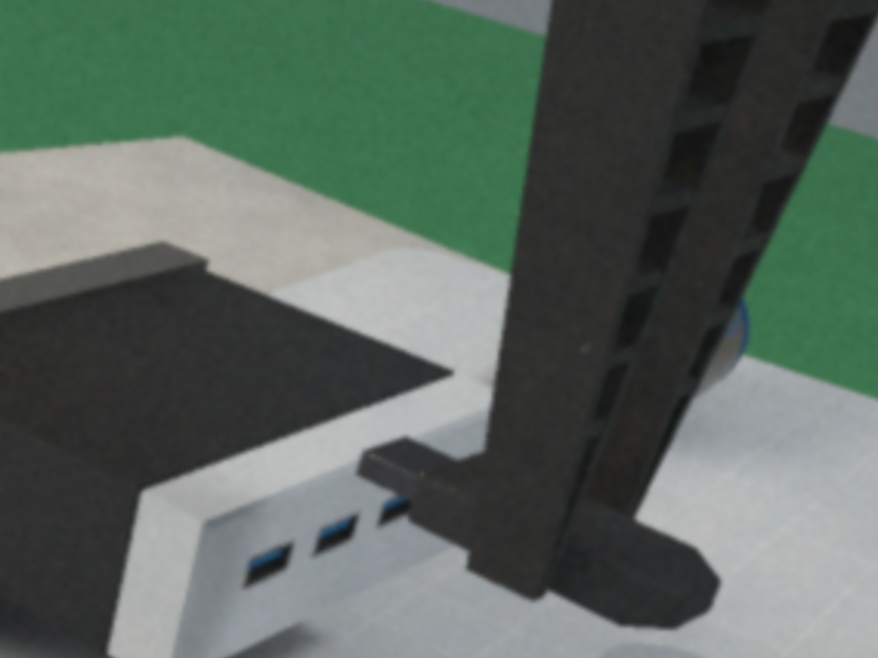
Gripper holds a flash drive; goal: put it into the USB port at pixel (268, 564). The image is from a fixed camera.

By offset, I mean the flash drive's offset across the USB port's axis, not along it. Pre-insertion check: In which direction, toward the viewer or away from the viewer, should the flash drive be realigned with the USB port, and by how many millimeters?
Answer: Away from the viewer, 15.6 mm
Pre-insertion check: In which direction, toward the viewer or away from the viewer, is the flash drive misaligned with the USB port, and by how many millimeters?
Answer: Toward the viewer, 15.6 mm
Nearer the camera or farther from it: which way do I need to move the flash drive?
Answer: Farther from it.
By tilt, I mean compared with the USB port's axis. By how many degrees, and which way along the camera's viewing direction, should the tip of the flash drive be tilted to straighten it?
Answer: 2.6° toward the camera
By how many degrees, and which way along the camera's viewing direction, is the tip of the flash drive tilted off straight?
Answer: 2.6° away from the camera
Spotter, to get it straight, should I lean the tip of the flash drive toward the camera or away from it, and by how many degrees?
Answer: Toward the camera, 2.6°
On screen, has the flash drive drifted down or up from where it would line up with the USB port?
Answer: Up
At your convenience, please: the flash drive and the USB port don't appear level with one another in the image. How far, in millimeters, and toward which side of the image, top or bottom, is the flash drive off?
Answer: Toward the top, 23.9 mm
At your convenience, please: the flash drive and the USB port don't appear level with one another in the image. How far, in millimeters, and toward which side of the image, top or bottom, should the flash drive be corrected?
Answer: Toward the bottom, 23.9 mm
